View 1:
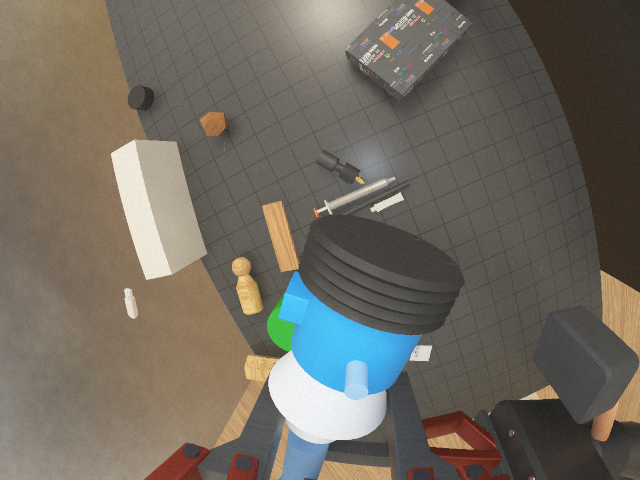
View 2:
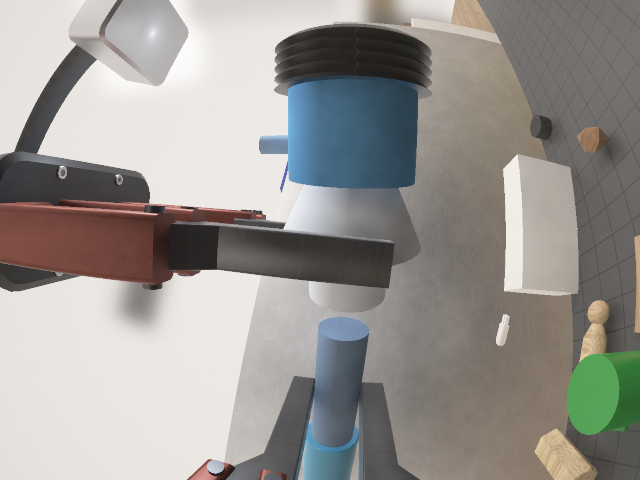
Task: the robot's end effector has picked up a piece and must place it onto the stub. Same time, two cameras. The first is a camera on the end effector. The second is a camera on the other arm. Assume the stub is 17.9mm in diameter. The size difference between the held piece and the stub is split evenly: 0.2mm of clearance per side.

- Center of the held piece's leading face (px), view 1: x=315, y=418
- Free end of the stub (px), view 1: x=309, y=436
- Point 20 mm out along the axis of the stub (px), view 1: x=316, y=407
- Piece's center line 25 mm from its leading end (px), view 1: x=335, y=377
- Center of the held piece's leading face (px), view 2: x=347, y=293
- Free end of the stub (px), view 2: x=343, y=328
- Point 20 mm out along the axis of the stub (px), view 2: x=348, y=274
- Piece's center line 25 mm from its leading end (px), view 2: x=350, y=219
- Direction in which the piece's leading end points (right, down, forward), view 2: [-0.01, 0.95, 0.32]
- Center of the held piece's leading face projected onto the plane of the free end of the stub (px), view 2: x=343, y=329
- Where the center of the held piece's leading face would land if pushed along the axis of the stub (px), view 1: x=311, y=437
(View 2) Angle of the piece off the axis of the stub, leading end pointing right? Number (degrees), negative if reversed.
1.9
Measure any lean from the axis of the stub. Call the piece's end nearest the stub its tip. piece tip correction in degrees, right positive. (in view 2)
-1.9
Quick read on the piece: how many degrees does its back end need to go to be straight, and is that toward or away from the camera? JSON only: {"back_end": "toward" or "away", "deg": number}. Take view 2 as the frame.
{"back_end": "away", "deg": 7.5}
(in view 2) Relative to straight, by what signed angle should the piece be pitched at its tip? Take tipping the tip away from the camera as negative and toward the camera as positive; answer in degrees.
+7.5°
